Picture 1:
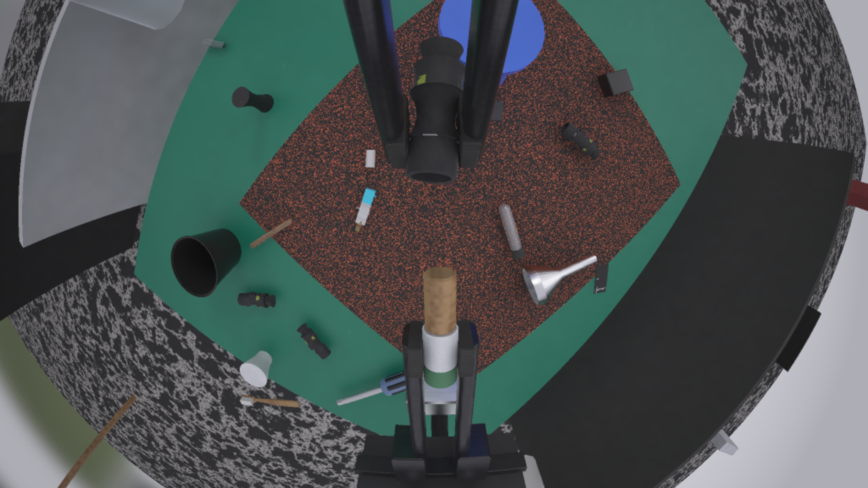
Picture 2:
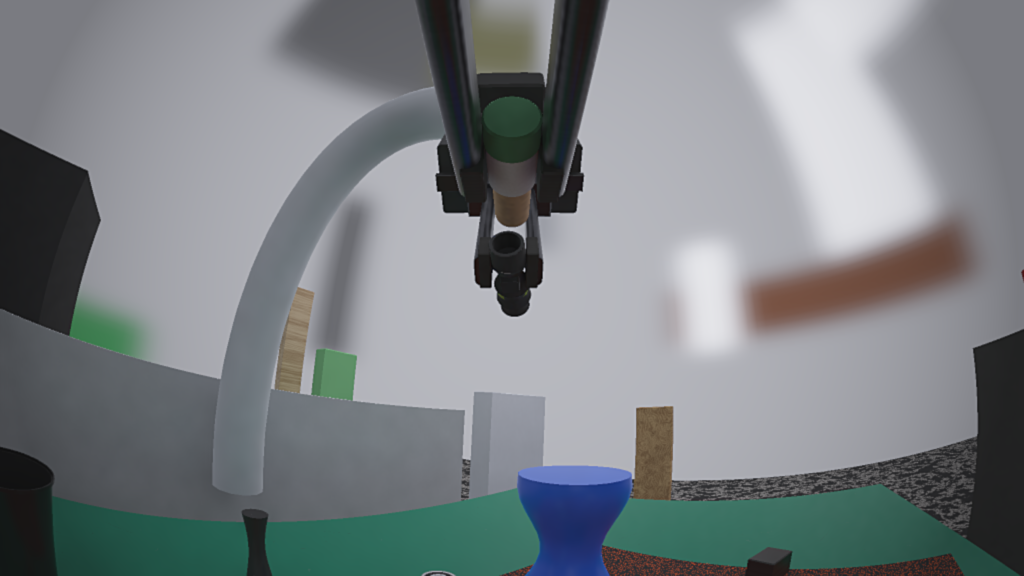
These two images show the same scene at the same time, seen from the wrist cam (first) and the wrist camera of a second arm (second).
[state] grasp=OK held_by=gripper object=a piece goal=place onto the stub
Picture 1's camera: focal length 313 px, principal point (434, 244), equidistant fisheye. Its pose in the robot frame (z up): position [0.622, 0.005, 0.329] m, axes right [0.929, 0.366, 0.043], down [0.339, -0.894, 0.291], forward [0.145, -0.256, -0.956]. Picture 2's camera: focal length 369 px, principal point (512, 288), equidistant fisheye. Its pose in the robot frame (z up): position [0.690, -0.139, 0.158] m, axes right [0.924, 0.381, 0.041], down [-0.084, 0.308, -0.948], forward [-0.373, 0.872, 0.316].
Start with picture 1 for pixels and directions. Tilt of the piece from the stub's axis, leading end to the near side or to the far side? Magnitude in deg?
Near side, 20.8°
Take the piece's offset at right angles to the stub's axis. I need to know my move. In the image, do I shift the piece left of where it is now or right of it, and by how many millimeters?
Right of it, 2 mm
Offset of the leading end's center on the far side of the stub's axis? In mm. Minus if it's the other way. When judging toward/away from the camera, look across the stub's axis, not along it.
-3
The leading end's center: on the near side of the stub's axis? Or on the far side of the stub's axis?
Near side
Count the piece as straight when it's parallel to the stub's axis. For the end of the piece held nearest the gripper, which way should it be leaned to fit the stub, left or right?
left
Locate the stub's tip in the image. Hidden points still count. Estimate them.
(439, 272)
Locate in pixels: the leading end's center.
(431, 177)
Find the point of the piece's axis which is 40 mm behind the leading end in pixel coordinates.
(439, 71)
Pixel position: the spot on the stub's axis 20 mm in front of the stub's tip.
(439, 218)
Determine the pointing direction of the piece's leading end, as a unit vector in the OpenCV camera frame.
[-0.07, 1.00, -0.02]
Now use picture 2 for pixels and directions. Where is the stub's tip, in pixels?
(511, 213)
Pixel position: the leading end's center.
(506, 243)
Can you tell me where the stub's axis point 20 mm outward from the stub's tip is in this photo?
(511, 235)
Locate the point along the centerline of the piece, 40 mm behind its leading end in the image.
(513, 294)
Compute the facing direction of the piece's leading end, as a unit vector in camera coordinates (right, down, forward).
[-0.08, -0.59, -0.80]
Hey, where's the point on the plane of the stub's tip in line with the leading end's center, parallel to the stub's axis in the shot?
(505, 207)
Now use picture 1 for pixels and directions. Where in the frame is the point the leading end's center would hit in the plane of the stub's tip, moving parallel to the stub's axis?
(433, 275)
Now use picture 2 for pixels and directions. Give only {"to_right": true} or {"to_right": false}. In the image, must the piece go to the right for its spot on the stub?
{"to_right": true}
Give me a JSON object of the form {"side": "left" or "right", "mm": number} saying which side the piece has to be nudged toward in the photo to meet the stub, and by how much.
{"side": "right", "mm": 2}
